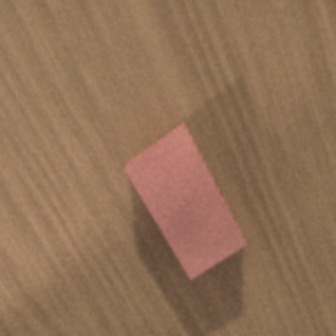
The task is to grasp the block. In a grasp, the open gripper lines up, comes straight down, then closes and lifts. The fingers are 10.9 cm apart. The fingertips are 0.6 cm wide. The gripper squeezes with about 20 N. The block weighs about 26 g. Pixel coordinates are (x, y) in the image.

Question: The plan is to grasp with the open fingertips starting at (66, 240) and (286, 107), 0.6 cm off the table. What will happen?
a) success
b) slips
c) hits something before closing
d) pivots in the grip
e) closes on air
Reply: a
